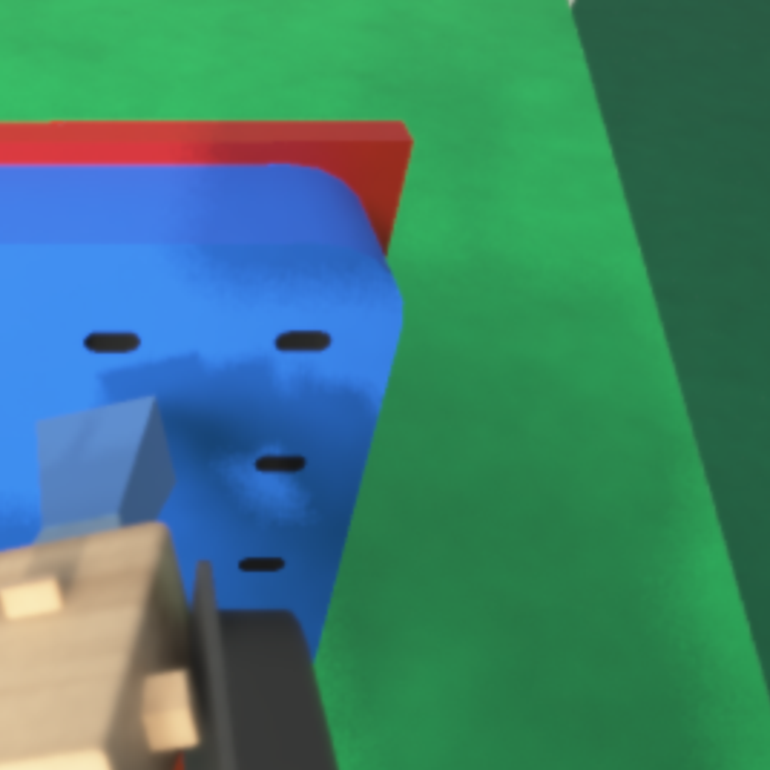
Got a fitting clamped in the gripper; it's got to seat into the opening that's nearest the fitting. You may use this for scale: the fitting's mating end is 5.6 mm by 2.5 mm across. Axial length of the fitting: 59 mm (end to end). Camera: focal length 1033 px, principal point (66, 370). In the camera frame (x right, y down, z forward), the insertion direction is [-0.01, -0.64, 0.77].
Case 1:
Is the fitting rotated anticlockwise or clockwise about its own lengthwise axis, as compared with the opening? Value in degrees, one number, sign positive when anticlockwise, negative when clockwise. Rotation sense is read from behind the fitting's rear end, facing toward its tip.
16

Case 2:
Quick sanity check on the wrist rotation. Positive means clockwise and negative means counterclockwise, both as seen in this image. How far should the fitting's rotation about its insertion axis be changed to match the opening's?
16°

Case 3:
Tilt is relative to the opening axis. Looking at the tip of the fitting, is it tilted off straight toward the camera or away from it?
Away

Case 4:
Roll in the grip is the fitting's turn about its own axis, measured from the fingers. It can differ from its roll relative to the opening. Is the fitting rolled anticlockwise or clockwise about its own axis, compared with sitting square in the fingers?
Anticlockwise

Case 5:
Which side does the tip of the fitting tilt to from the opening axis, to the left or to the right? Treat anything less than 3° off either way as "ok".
Right

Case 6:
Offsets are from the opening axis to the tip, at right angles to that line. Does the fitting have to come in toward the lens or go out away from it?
in

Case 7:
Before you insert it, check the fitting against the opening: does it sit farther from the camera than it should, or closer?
Farther
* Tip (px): (114, 410)
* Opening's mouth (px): (112, 342)
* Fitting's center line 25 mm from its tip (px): (93, 512)
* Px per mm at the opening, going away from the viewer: 7.6
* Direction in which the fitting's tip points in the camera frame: [0.11, -0.27, 0.96]
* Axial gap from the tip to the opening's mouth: 0.88 cm
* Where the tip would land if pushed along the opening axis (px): (111, 354)
